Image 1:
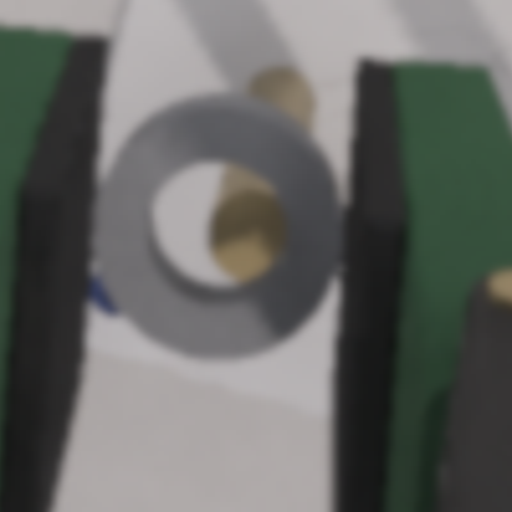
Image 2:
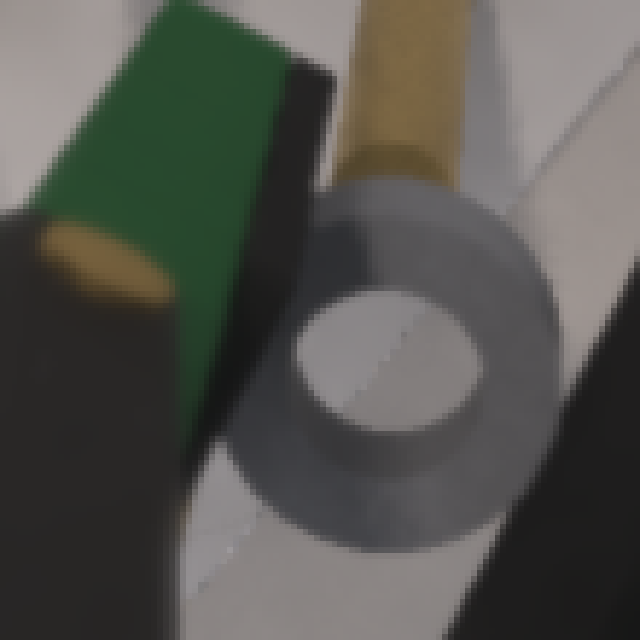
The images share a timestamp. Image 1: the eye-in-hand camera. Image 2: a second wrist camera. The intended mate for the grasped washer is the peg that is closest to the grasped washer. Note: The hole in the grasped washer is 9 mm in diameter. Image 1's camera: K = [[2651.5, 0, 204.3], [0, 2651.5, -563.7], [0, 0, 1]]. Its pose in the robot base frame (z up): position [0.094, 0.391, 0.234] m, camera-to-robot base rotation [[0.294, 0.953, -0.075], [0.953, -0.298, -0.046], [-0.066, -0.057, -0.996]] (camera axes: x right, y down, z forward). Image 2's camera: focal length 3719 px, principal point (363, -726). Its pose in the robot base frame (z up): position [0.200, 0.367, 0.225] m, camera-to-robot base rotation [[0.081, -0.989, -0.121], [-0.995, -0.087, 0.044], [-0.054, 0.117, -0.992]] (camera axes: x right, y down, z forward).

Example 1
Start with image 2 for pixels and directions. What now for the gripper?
Shift the grasped washer 3.6 mm towards the camera. Then slide it straight on.
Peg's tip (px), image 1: (253, 237)
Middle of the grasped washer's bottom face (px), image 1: (222, 214)
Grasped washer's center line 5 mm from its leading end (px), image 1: (217, 233)
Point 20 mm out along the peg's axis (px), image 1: (237, 316)
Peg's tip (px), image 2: (390, 205)
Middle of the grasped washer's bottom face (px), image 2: (390, 339)
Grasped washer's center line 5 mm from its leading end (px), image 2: (385, 383)
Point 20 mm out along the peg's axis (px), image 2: (369, 373)
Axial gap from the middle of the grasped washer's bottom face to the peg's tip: 7.6 mm
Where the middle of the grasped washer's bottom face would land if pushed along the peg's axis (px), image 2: (398, 277)
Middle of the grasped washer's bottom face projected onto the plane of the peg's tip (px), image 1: (228, 188)
